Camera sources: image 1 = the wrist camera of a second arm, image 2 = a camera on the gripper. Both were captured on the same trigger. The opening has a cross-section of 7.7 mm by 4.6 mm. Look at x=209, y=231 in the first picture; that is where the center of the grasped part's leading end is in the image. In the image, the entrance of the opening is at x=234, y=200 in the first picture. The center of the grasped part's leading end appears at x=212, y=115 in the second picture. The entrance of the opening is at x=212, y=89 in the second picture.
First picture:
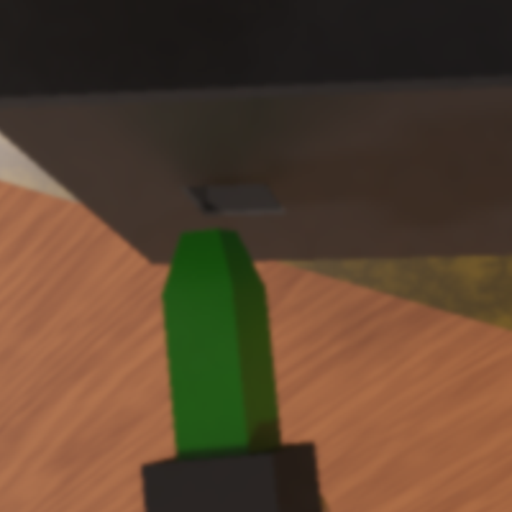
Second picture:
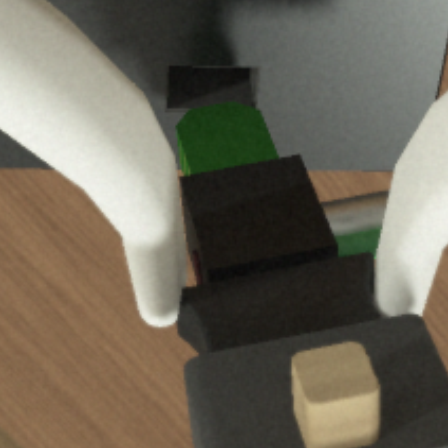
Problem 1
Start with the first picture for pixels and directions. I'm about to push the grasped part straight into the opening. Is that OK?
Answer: No. Swing the grasped part's tail end 5.9 degrees left and 7.2 degrees to the near side, pivoting on its tip. Twist it 7.3 degrees clockwise, as seen from its tail end. Shift the grasped part 1 mm right. Then slide it straight in.
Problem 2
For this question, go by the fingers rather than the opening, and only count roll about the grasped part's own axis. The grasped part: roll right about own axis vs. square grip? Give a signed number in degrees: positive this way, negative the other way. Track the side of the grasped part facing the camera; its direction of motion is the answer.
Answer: -4.8
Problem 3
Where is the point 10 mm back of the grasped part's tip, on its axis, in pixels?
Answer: x=226, y=405
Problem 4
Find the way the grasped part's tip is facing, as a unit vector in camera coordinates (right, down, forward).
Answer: [-0.10, -0.97, 0.21]
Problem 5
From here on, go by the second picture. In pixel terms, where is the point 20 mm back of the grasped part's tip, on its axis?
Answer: x=263, y=260
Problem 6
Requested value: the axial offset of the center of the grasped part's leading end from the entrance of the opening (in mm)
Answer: 2
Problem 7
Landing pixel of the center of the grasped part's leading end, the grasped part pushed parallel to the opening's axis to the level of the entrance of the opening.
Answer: x=211, y=103
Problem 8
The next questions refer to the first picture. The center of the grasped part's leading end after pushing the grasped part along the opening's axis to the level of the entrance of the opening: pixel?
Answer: x=209, y=201
